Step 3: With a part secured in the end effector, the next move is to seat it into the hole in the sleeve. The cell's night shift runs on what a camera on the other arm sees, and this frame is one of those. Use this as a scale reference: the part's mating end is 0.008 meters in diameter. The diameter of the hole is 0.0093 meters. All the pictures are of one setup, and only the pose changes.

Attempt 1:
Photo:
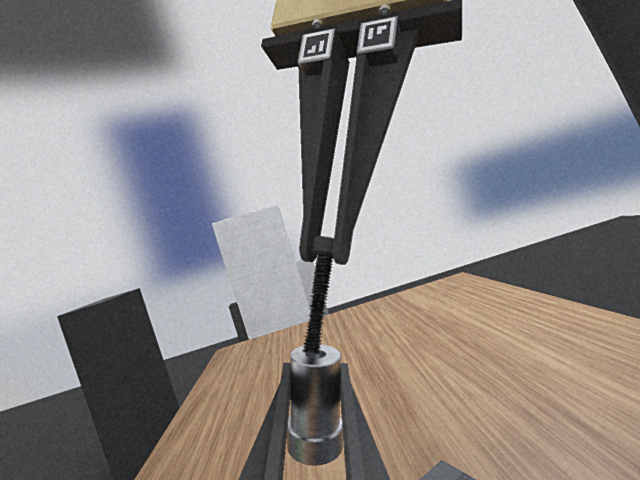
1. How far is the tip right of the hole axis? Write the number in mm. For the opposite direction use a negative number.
-1.9

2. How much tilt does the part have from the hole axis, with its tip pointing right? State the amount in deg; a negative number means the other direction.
-8

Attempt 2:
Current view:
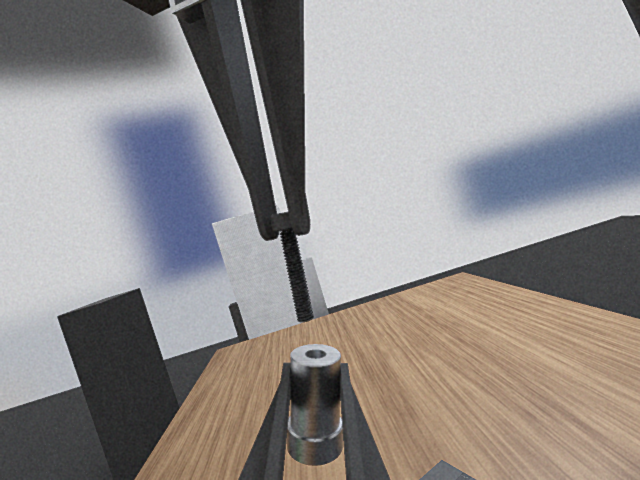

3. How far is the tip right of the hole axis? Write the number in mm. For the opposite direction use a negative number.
-4.4

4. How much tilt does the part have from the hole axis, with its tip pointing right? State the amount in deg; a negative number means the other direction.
12

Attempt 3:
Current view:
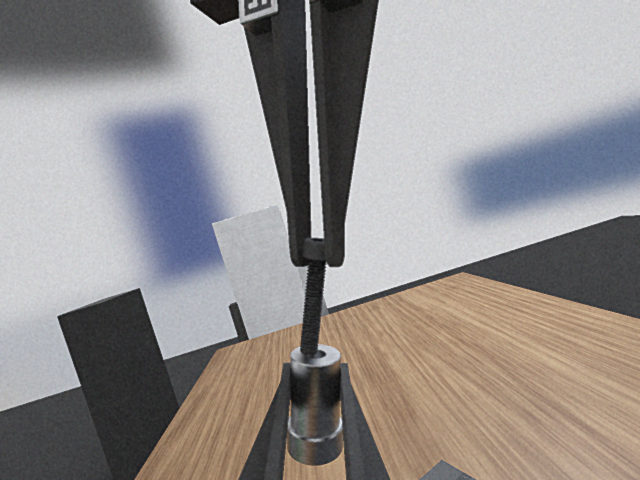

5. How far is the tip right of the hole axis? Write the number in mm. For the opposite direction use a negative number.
-3.0

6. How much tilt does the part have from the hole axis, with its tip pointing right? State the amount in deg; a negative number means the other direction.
-5

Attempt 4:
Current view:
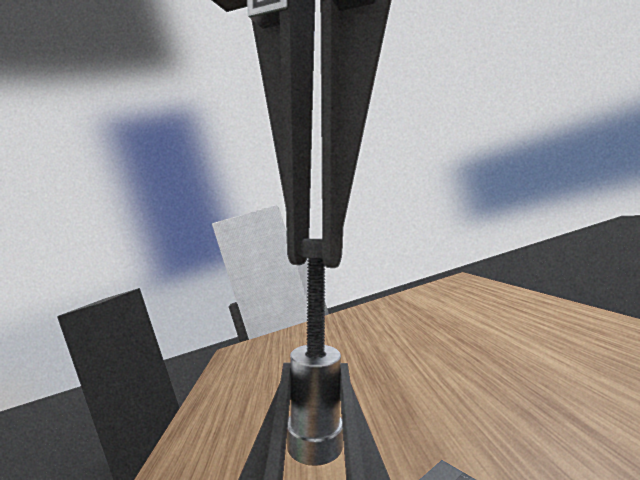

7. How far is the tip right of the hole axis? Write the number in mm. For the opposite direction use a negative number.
0.0

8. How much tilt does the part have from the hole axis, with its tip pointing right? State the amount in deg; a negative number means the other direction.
0

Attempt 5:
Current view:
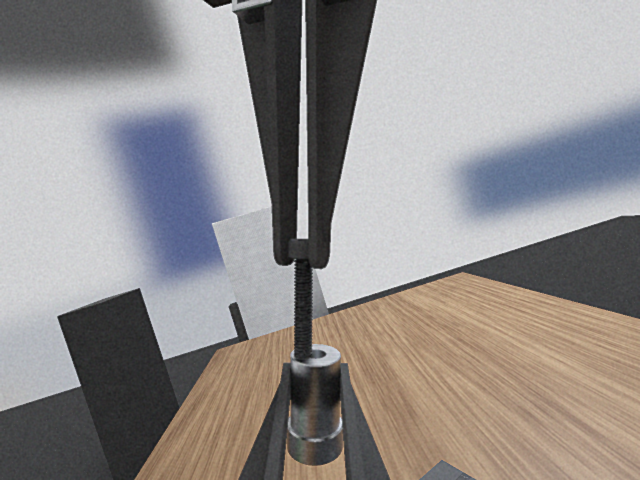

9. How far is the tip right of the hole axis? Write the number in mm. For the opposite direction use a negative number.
-5.3

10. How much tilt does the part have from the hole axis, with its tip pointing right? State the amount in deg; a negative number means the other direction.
0
